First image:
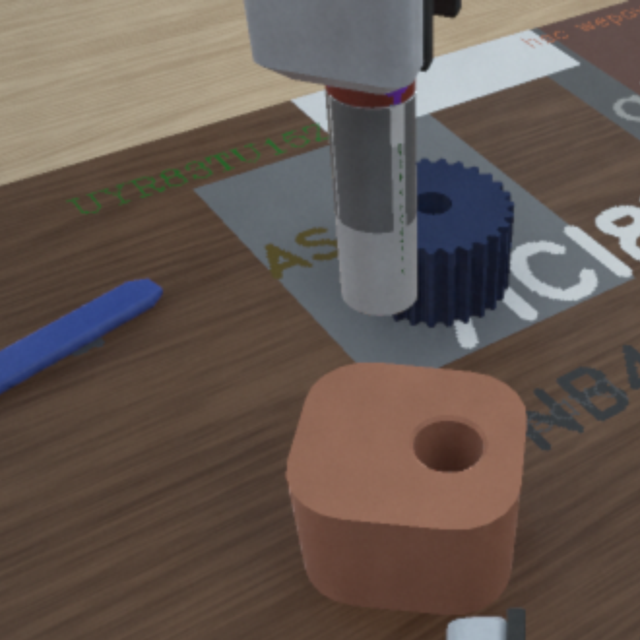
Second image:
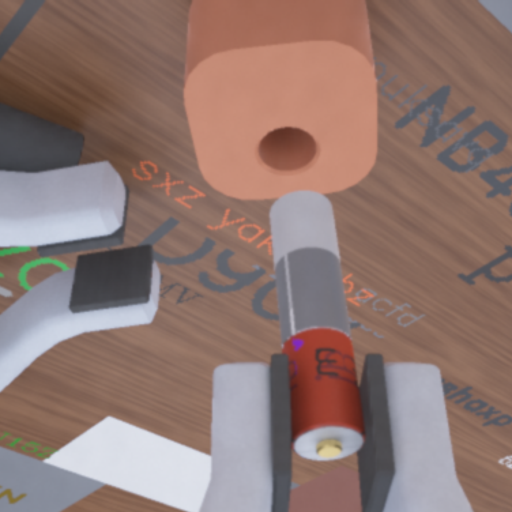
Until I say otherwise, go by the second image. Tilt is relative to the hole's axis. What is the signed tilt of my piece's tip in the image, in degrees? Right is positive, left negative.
-3°
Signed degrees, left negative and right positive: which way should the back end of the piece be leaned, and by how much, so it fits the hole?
-3°
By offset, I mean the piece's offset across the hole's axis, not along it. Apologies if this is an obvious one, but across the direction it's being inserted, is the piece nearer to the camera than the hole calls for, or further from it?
nearer
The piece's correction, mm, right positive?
-1.9 mm
